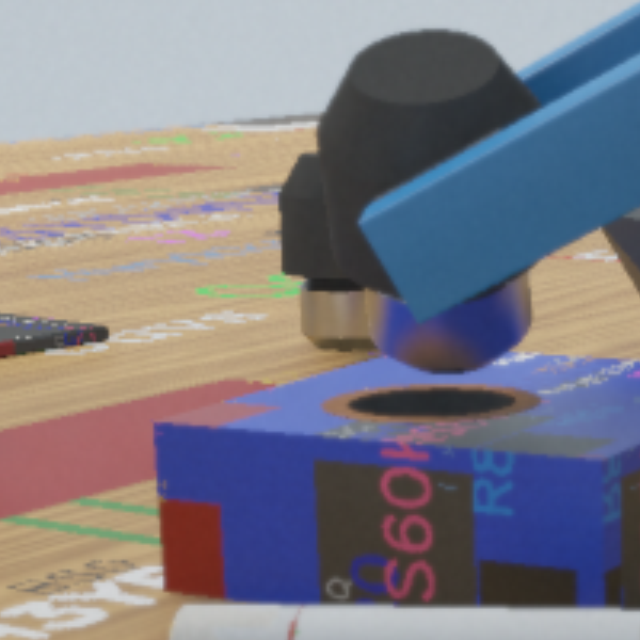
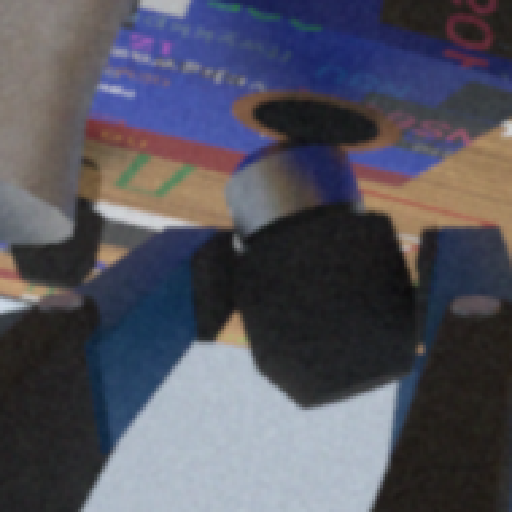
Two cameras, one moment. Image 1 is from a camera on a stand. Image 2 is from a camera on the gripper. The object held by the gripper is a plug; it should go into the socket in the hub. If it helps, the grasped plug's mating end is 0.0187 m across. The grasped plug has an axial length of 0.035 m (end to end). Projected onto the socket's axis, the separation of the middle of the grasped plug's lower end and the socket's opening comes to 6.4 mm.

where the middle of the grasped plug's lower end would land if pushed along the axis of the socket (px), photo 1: (454,396)
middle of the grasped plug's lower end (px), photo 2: (280,156)
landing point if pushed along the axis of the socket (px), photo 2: (287,115)
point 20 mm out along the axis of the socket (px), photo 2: (294,255)
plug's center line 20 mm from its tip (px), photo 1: (437,190)
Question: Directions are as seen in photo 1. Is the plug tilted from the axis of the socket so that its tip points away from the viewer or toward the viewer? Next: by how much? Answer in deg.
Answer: 26° away
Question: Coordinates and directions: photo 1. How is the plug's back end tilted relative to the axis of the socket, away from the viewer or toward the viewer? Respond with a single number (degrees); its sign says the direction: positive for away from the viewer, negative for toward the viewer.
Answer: -26
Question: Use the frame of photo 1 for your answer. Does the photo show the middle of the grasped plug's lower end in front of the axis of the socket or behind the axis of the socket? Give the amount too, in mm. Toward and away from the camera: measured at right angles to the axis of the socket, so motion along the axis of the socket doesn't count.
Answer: 3.6 mm behind
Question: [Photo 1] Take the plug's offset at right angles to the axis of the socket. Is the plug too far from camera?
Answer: Yes
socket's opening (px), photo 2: (315,123)
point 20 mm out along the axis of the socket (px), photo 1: (425,225)
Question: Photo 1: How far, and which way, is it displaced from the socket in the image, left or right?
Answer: 2.7 mm right
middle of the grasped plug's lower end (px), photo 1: (452,341)
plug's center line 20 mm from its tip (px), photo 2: (322,286)
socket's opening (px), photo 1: (431,402)
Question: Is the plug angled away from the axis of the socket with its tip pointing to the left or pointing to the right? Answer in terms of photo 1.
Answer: right
